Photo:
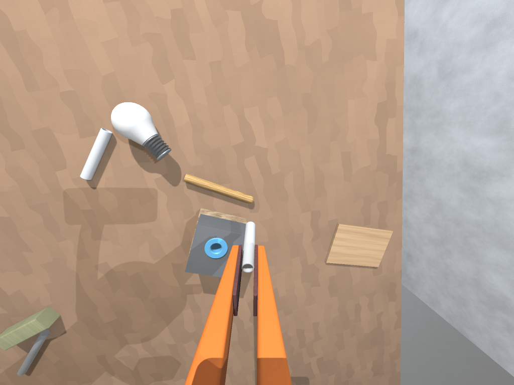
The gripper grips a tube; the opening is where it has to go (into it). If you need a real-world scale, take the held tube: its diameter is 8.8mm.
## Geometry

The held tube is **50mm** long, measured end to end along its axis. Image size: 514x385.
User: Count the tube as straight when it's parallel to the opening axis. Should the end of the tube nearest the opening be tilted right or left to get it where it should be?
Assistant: left
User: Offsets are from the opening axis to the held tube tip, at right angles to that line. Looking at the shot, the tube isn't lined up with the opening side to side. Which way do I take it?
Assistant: Left
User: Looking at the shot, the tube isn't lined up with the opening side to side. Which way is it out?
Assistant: Right
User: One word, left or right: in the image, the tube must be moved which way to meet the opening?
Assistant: left
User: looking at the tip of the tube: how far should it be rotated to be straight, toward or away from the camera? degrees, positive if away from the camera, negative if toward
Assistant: +8°
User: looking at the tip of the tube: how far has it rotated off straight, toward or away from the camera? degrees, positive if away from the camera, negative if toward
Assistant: -8°
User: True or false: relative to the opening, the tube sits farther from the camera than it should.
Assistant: False
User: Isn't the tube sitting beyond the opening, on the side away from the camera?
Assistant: No
